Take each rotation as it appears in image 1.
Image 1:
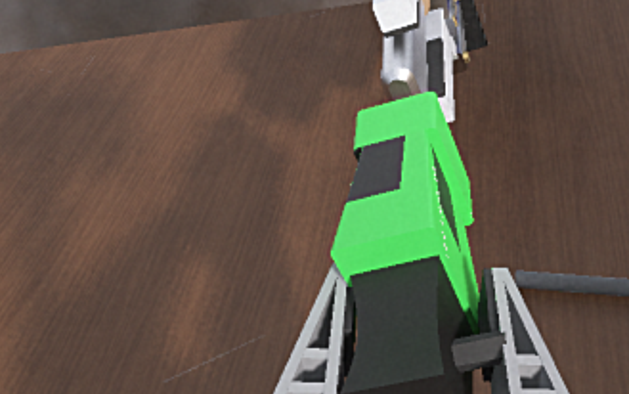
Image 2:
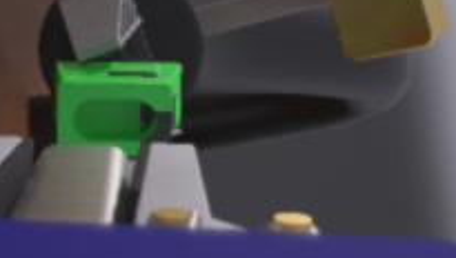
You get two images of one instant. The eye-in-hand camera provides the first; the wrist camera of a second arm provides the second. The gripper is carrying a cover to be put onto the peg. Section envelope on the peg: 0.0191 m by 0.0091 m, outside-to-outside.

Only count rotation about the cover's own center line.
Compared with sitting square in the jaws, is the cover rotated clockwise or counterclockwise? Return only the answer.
Counterclockwise
